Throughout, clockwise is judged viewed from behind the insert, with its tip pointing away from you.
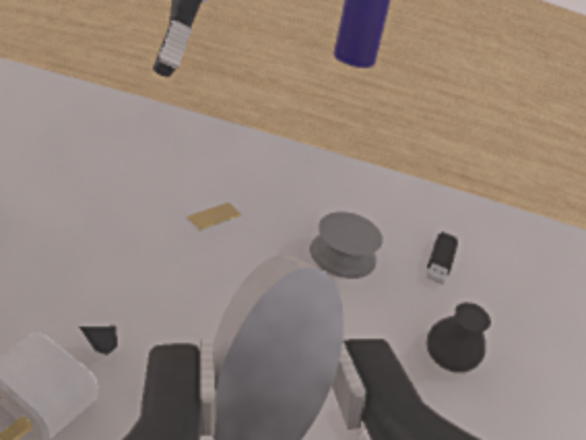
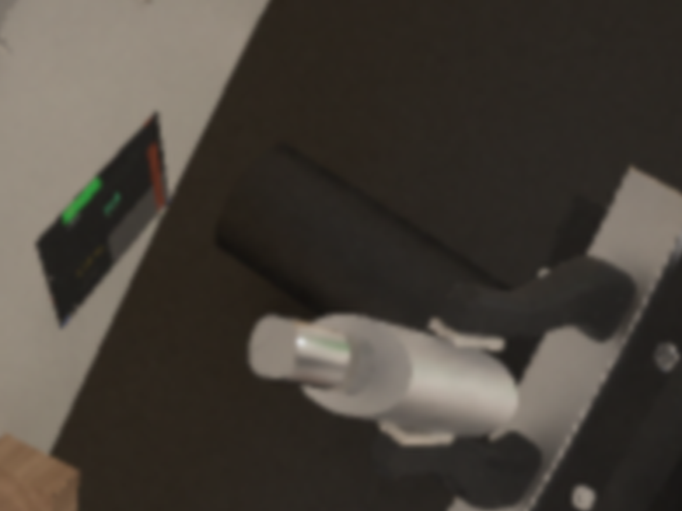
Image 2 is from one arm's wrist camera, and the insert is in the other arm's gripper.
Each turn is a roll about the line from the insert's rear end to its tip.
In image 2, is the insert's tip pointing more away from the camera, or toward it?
toward

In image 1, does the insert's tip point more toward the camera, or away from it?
away

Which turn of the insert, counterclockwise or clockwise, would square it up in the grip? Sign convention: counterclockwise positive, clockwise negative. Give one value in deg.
+20
